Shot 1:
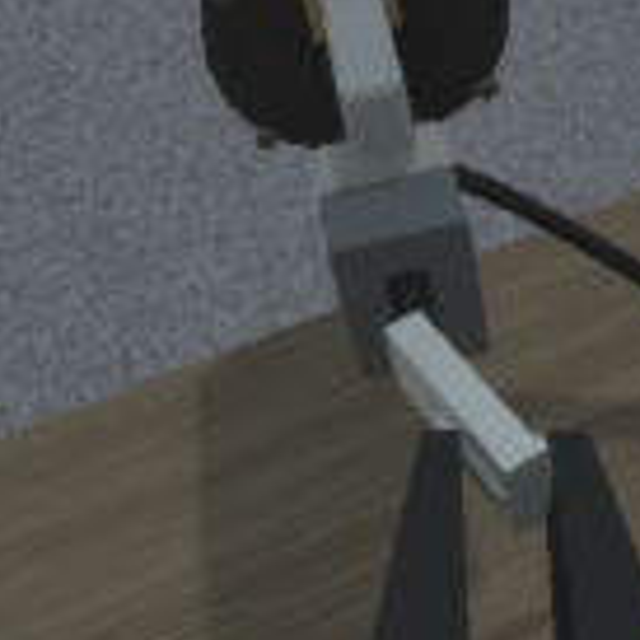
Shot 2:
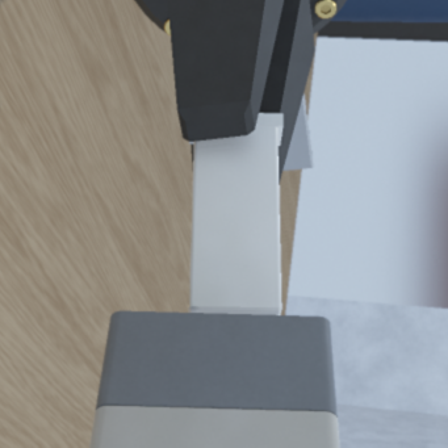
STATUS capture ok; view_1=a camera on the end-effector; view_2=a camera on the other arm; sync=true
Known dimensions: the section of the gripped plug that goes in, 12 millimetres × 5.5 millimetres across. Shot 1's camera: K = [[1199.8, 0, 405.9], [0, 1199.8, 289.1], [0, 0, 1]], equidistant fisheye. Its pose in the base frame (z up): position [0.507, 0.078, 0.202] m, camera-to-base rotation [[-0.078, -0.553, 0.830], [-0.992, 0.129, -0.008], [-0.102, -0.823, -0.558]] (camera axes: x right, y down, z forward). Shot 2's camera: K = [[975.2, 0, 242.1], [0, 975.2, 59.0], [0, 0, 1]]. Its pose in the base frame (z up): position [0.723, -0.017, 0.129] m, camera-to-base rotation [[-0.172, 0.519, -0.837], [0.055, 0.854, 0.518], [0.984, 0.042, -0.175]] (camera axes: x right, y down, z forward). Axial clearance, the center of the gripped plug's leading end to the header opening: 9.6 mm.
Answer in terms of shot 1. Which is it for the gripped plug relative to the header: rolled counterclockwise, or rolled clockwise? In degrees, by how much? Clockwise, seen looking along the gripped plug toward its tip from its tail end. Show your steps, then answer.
Across its tip, its midline runs from [391, 358] to [426, 338]
Matched to the header, that would run from [390, 358] to [426, 338]
So it's rolled about 1° counterclockwise
Final answer: counterclockwise, 1°

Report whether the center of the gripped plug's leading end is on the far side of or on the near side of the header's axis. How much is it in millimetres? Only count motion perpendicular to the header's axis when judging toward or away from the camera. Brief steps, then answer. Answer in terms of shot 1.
Shot 1: tip at [408, 348], header at [413, 305]
Shot 2: tip at [234, 316], header at [219, 367]
Let g be the gap along the axis, d the offset away from shot 1's camera, and s the offset to the right in shot 1
s ≈ -1.9 mm
In shot 1 it looks 5.5 mm out along the axis: 0.69 g + 0.72 d + 0.01 s = 5.5
In shot 2 it looks 1.7 mm across the axis (right is positive): -1.0 d - 0.03 s = 1.7
Solving: g = 9.7 mm, d = -1.6 mm
Final answer: near side, 1.6 mm

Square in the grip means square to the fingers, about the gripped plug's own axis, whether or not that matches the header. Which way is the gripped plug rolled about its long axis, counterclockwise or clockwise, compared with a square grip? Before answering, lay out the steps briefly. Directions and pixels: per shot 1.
Across its tip, its midline runs from [391, 358] to [426, 338]
Square in the fingers, that would run from [390, 355] to [426, 341]
So it's rolled about 12° counterclockwise
Final answer: counterclockwise
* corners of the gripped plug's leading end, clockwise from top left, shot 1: [382, 328], [418, 307], [433, 367], [399, 387]
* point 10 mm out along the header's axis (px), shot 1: [424, 355]
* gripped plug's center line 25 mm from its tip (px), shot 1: [513, 469]
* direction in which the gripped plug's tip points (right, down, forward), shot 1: [-0.50, -0.55, 0.67]
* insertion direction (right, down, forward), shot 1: [-0.14, -0.67, 0.73]
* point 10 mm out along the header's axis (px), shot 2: [222, 304]
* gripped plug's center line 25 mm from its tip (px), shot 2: [235, 148]
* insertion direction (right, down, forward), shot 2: [-0.02, 0.56, -0.83]
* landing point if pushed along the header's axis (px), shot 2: [232, 377]
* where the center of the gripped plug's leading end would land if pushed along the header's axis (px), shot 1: [398, 299]

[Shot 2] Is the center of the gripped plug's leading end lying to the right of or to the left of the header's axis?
right

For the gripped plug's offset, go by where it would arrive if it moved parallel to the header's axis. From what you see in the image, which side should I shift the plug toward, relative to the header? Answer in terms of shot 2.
The left

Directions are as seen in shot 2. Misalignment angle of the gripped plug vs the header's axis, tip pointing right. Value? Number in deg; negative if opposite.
1
